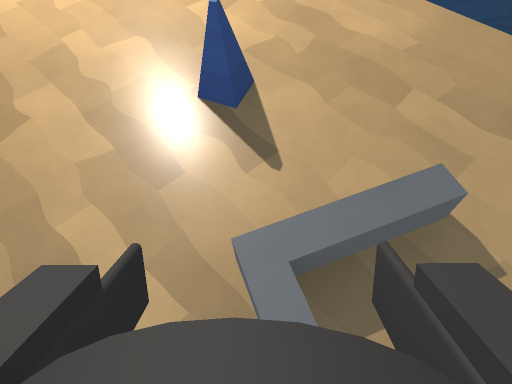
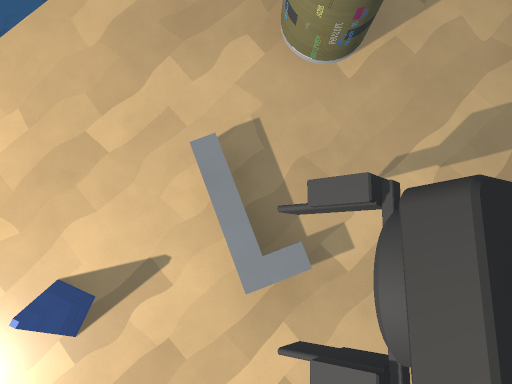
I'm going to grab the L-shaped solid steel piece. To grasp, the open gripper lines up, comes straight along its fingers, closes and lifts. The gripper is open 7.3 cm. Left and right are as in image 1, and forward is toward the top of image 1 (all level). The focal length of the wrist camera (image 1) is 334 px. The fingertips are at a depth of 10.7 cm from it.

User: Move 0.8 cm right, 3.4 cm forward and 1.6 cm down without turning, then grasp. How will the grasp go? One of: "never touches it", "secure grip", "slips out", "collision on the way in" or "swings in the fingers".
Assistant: never touches it

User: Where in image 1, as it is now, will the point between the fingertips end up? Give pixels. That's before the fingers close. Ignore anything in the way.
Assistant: (278, 207)

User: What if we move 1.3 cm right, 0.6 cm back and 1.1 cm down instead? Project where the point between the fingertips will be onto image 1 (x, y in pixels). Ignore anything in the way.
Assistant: (299, 301)

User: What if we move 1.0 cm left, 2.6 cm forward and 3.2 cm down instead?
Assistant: (238, 240)

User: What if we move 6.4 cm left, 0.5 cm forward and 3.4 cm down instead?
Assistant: (107, 291)

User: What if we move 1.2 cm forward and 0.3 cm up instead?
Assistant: (258, 237)

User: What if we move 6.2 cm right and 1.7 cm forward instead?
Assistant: (440, 224)

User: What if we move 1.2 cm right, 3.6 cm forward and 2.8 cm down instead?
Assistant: (287, 215)

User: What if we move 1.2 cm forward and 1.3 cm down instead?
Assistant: (259, 253)
